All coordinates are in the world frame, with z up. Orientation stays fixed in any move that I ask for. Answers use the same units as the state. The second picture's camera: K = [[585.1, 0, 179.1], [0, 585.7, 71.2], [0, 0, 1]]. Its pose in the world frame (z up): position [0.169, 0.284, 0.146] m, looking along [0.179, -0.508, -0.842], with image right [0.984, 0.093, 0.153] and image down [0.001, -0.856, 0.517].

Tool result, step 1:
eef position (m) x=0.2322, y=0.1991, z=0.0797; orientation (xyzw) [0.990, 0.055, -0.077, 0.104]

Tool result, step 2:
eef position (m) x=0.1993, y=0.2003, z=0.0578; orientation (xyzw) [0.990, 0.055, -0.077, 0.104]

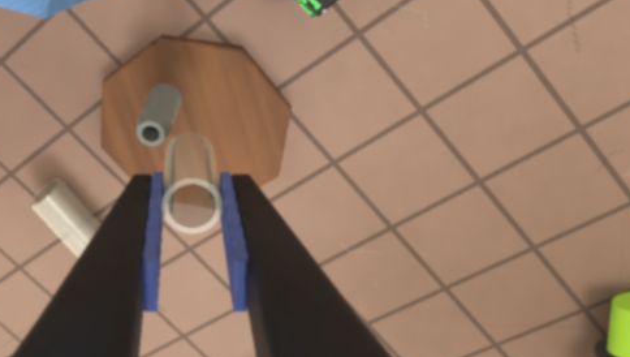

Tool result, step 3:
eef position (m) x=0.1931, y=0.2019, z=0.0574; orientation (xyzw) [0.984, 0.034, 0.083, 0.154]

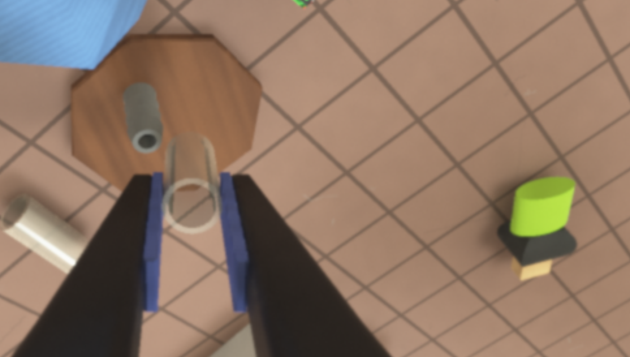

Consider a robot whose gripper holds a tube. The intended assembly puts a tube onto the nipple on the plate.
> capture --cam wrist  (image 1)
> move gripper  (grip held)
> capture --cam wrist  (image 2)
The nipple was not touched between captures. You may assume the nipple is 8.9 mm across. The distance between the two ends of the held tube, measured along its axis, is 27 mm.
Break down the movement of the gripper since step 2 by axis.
x=-0.0062, y=0.0016, z=-0.0004

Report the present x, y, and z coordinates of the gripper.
x=0.1931, y=0.2019, z=0.0574

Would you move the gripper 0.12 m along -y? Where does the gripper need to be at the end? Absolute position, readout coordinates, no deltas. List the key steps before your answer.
Now at x=0.1931, y=0.2019, z=0.0574
Move by x=0.0000, y=-0.1200, z=0.0000
x: 0.1931 + 0.0000 = 0.1931
y: 0.2019 - 0.1200 = 0.0819
z: 0.0574 + 0.0000 = 0.0574
Final answer: x=0.1931, y=0.0819, z=0.0574
